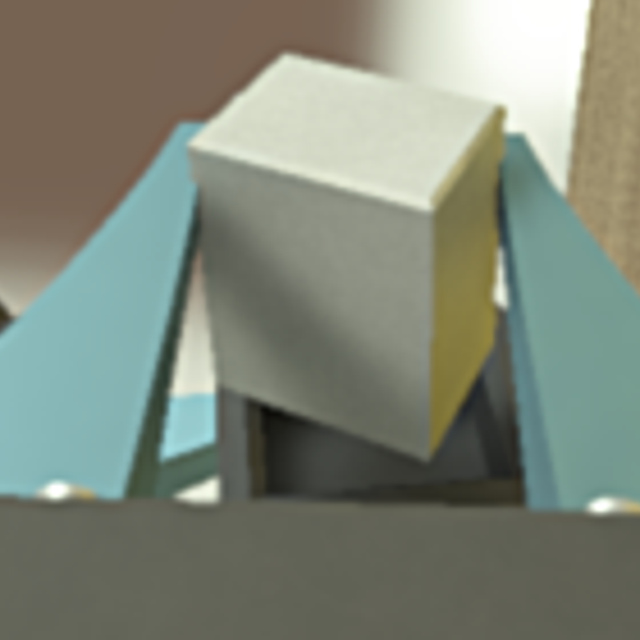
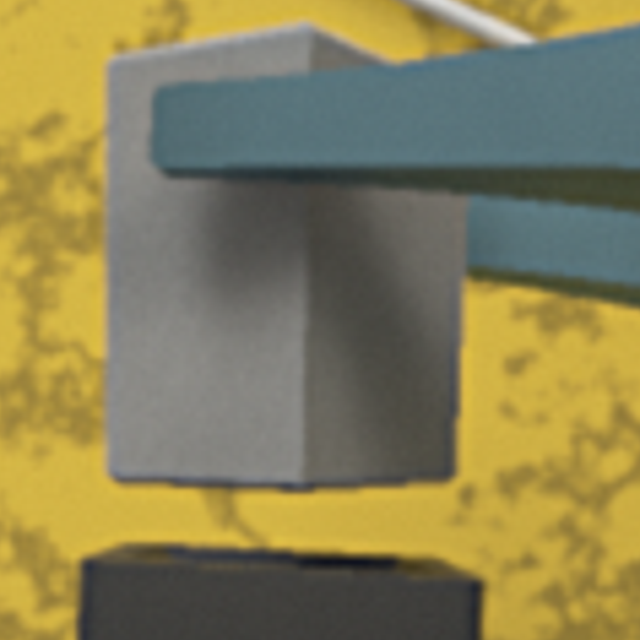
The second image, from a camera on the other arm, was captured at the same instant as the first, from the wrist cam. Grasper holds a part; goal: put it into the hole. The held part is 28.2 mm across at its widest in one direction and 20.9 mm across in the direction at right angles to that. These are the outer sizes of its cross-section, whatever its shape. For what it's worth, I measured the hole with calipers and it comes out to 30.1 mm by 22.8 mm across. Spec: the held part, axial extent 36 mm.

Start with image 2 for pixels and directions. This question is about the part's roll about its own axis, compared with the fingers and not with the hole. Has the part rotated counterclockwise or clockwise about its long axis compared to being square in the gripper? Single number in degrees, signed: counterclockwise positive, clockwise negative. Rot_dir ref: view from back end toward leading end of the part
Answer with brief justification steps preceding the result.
Across its leading end, its midline runs from (207, 480) to (379, 488)
Square in the fingers, that would run from (189, 481) to (392, 486)
So it's rolled about 25° clockwise
Answer: -25
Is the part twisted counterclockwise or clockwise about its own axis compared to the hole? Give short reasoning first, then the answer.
Across its leading end, its midline runs from (207, 480) to (379, 488)
Matched to the hole, that would run from (187, 482) to (392, 486)
So it's rolled about 33° clockwise
Answer: Clockwise
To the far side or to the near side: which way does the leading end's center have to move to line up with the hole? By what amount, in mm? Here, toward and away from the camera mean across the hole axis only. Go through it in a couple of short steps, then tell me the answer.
Image 2: leading end at (290, 484), hole at (283, 557)
Image 1: leading end at (357, 367), hole at (378, 402)
Let g be the gap along the axis, d the offset away from image 2's camera, and s the offset to the right in image 2
s ≈ 0.3 mm
In image 2 it looks 6.9 mm out along the axis: 1.0 g + 0.05 d = 6.9
In image 1 it looks -2.9 mm across the axis (right is positive): 0.98 d + 0.18 s = -2.9
Solving: g = 7.1 mm, d = -3.0 mm
Answer: Far side, 3.0 mm
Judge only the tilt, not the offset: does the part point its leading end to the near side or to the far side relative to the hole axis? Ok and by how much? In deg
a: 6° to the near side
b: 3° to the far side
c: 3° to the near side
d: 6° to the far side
b
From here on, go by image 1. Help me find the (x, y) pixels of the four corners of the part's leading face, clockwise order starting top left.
(300, 290), (485, 349), (425, 458), (224, 385)
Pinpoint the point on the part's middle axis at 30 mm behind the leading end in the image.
(351, 169)
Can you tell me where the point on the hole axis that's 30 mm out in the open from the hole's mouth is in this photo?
(388, 220)
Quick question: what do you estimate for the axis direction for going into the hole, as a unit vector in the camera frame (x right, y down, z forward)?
[-0.03, 0.83, 0.55]
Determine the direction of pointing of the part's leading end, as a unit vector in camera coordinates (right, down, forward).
[0.02, 0.85, 0.53]
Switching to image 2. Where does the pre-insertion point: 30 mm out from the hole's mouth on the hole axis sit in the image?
(299, 239)
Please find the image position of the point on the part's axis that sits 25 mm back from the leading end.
(295, 207)
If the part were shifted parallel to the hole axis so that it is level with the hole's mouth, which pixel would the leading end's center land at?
(286, 559)
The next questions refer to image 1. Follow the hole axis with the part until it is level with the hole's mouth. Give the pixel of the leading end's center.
(355, 406)
